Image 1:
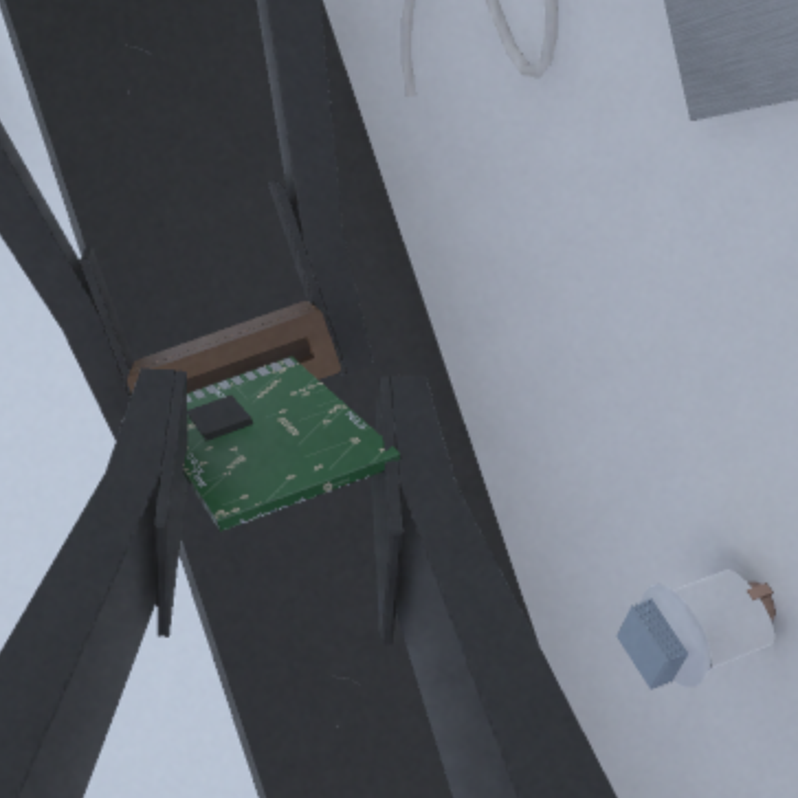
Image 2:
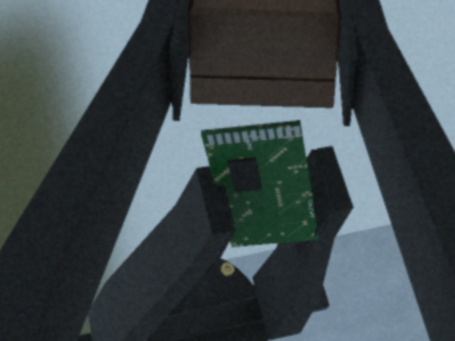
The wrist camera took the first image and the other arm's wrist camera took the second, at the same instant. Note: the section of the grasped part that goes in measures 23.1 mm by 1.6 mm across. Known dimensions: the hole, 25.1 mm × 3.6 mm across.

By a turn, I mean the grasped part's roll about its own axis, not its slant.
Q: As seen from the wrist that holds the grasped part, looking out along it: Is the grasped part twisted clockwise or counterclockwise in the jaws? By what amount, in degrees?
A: 17.4° counterclockwise
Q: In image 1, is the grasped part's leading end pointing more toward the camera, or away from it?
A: Away
